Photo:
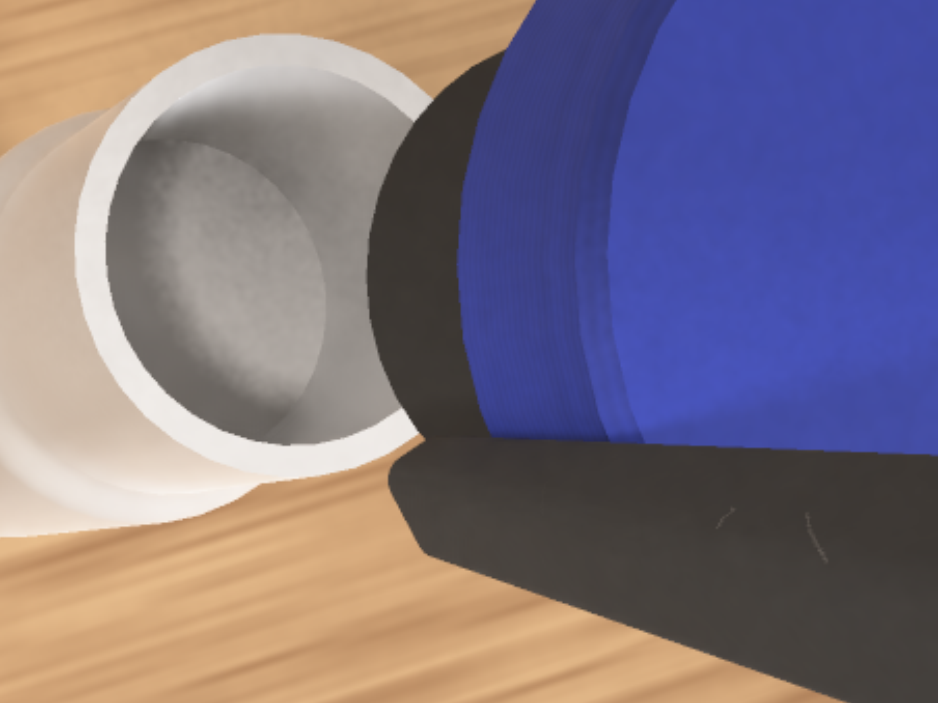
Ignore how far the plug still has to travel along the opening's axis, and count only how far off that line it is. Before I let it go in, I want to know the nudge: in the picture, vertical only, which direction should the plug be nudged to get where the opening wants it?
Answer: Up
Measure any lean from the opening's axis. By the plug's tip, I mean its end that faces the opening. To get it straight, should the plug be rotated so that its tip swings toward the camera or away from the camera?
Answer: Away from the camera
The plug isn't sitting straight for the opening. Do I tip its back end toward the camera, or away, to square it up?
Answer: Toward
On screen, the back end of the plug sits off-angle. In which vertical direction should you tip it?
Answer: Up
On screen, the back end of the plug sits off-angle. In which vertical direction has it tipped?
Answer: Down
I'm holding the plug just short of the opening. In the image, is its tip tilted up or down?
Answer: Up
